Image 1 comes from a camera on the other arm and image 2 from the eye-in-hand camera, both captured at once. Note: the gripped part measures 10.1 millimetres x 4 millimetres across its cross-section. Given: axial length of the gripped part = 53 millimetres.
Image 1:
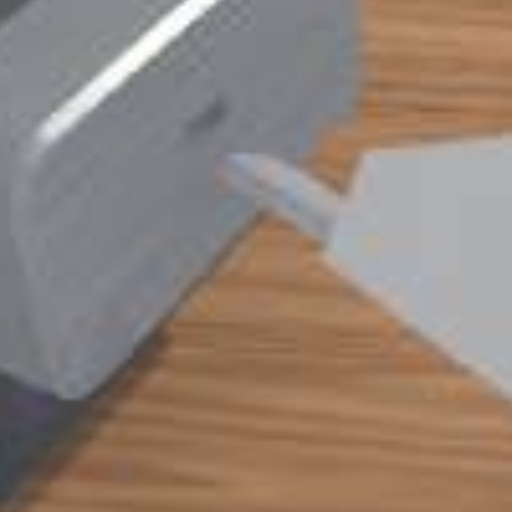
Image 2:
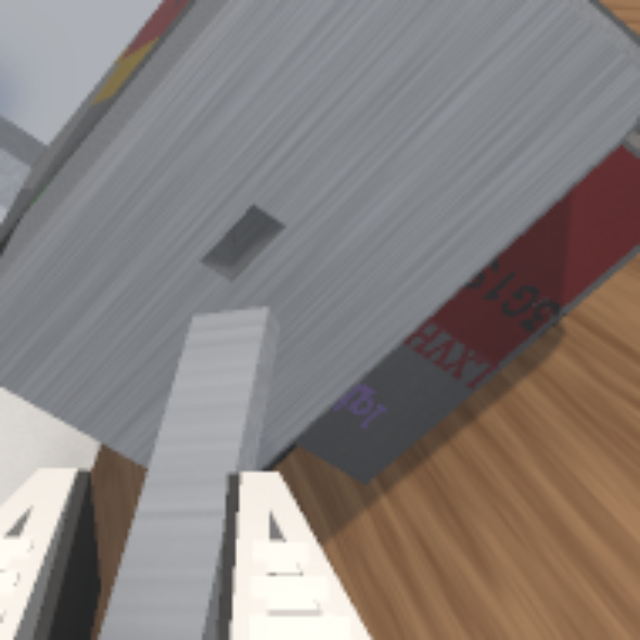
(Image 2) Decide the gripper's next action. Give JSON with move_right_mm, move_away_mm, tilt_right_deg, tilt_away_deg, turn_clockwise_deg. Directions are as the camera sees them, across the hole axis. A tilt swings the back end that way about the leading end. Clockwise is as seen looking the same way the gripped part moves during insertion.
{"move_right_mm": 0.1, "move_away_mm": -4.5, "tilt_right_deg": 8, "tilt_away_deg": -12, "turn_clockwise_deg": -31}
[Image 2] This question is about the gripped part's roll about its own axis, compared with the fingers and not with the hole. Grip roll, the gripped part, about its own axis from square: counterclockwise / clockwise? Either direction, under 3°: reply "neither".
Counterclockwise
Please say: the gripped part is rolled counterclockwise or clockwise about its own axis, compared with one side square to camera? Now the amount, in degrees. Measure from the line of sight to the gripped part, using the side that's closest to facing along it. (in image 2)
Counterclockwise, 31.0°
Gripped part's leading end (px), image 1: [245, 166]
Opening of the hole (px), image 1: [206, 124]
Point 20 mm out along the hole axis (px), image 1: [315, 159]
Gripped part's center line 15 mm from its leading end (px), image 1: [314, 208]
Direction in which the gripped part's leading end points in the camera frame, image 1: [-0.76, -0.41, 0.51]
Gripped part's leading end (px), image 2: [236, 321]
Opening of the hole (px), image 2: [242, 244]
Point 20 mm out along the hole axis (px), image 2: [234, 355]
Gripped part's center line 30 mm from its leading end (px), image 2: [171, 593]
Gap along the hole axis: 9.6 mm
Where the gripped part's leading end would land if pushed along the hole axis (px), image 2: [239, 272]
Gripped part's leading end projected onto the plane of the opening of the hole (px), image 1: [194, 149]
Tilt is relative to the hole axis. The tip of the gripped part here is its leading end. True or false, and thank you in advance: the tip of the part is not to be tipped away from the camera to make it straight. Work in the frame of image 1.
True
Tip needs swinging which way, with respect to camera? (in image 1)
Toward the camera.
